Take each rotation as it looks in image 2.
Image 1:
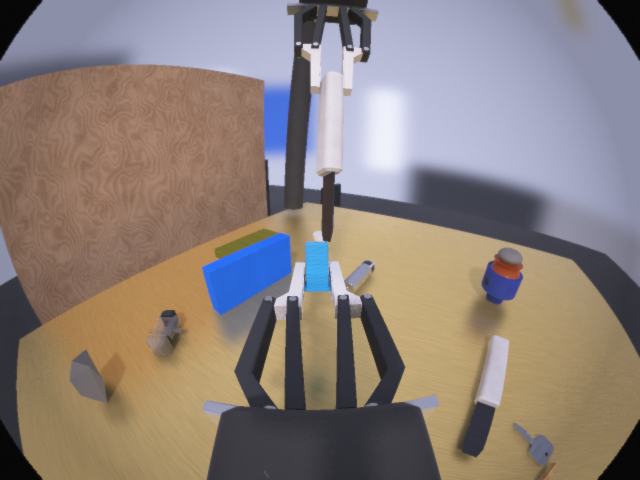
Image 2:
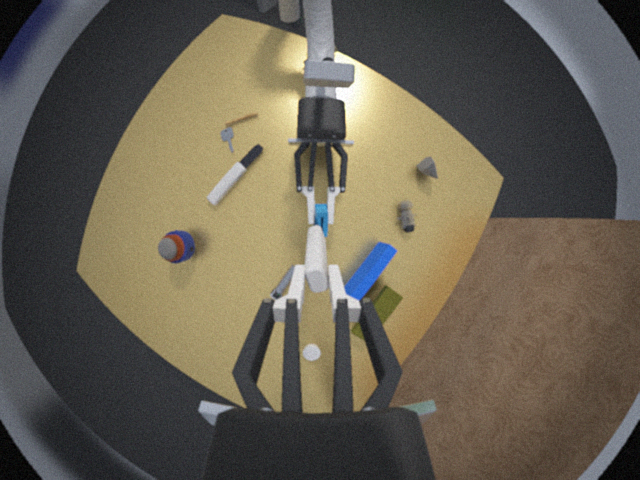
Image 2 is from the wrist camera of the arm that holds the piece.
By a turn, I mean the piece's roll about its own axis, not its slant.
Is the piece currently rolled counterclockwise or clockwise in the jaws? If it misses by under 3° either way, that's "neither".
Counterclockwise
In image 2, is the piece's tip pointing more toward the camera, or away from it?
Away
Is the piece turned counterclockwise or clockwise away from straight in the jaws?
Counterclockwise
